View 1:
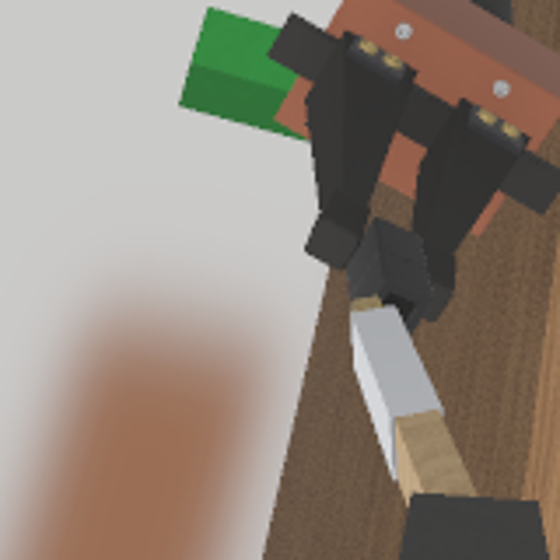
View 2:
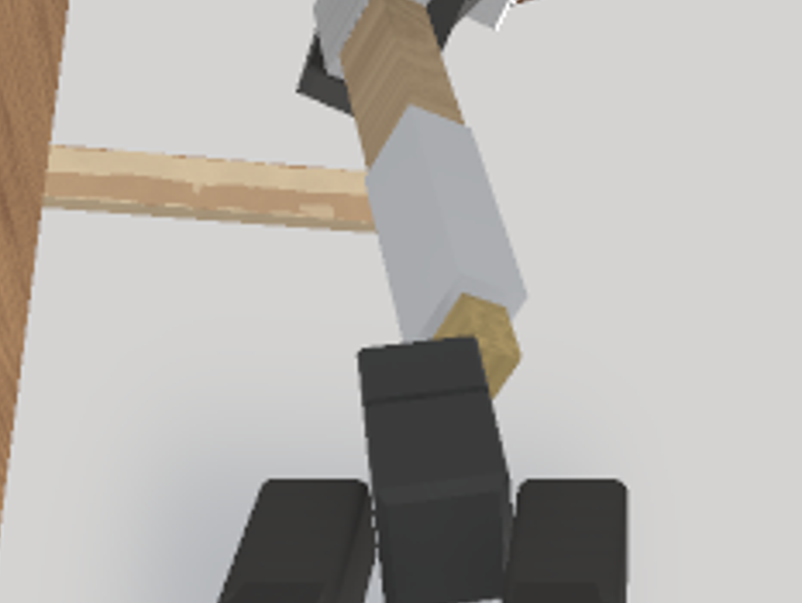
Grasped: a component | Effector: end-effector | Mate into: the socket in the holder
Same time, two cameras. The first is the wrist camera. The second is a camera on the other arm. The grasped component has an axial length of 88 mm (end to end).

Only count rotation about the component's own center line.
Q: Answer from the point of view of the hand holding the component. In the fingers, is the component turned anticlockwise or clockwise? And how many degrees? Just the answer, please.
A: Anticlockwise, 6 degrees
